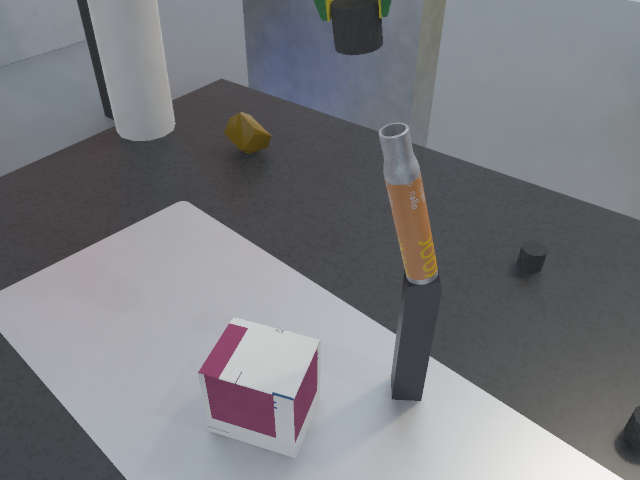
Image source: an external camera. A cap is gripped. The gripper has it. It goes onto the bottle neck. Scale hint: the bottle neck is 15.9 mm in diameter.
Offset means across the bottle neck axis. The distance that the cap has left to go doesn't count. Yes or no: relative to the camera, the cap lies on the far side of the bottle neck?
Yes

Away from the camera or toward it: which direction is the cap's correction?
Toward the camera.

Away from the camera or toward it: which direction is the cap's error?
Away from the camera.

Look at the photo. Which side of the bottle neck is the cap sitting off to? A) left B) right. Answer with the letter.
A

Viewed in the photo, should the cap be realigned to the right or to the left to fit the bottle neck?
Right

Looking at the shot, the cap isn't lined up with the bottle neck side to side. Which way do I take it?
Right

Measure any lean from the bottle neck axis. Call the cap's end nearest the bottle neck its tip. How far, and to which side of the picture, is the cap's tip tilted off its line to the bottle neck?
7.5° to the left
